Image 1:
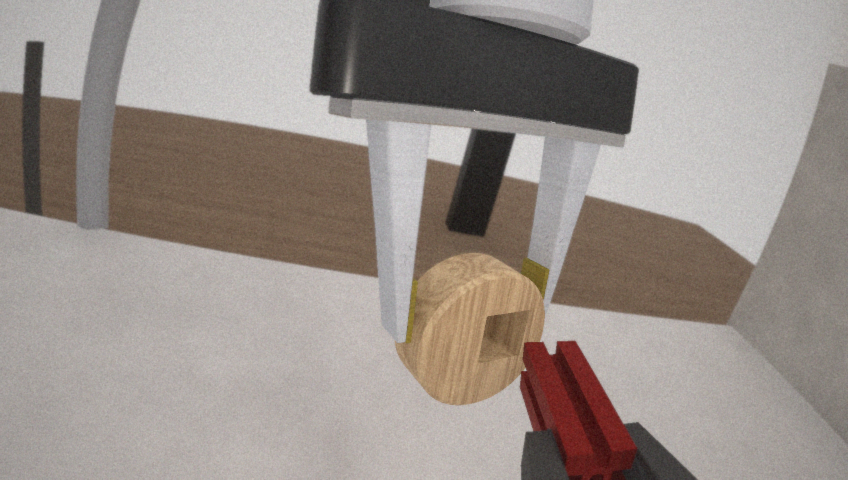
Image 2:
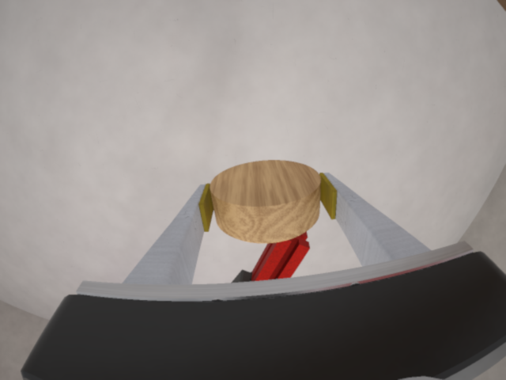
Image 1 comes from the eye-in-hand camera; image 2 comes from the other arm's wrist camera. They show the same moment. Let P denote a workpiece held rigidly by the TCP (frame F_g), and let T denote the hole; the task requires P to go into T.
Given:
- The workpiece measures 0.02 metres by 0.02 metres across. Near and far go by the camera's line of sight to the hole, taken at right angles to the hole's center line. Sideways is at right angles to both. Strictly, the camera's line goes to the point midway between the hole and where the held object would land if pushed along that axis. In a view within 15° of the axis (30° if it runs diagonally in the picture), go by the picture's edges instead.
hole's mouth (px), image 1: (503,336)
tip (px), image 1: (547,364)
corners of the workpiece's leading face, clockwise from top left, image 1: (524,342), (575,340), (568,384), (519,387)
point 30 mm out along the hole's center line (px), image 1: (552,375)
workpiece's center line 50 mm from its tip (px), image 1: (583,448)
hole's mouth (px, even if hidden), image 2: (280,214)
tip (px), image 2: (294,234)
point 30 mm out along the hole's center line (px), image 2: (281,254)
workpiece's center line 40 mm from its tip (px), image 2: (268,277)
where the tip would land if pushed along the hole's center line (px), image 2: (294,209)
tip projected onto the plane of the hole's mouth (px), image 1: (519,342)

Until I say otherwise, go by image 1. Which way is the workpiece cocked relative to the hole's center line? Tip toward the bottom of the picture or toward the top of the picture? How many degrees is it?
up, 15 degrees

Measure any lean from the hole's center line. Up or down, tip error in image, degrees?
Up 15°

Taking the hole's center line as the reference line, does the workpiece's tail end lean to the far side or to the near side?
near side

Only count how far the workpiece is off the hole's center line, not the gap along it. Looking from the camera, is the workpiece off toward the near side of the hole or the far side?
Far side

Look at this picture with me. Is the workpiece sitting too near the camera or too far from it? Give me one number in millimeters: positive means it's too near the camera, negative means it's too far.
-9.4 mm

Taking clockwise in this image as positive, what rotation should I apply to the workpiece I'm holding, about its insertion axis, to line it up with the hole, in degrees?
+7°

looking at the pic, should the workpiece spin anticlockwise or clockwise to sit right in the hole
clockwise

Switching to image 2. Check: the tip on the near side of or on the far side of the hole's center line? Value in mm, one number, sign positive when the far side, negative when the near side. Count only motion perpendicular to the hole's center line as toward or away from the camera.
5.2

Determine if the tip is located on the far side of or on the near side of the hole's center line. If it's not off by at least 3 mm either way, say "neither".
far side

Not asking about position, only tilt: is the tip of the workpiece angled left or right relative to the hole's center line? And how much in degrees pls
right, 27 degrees
